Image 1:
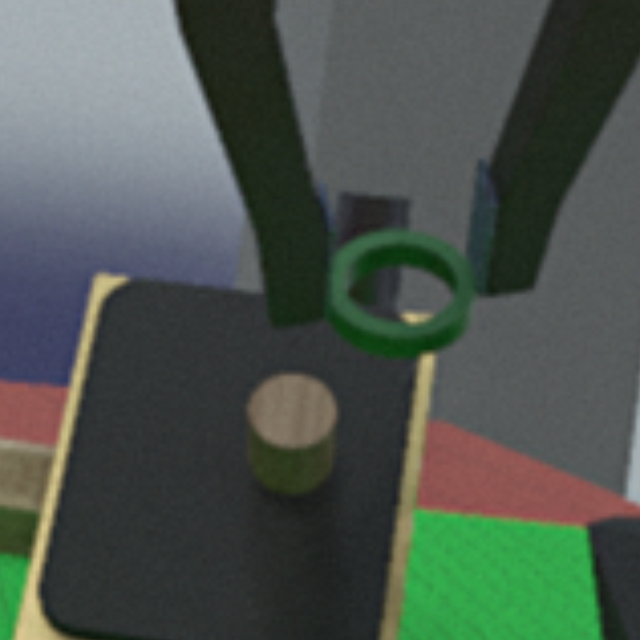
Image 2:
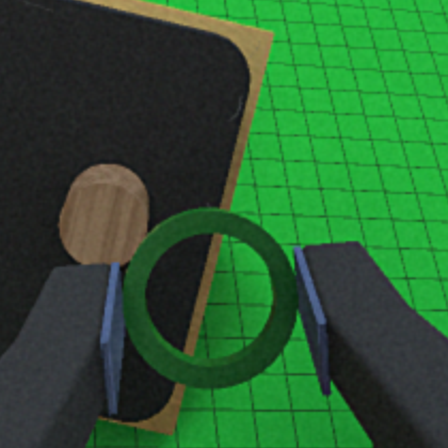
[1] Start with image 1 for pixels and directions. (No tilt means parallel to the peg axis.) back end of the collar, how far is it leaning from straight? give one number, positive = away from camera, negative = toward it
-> +10°
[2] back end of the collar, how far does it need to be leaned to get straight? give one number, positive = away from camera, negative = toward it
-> -10°
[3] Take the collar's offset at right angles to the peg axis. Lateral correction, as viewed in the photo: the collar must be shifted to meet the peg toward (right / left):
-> Left
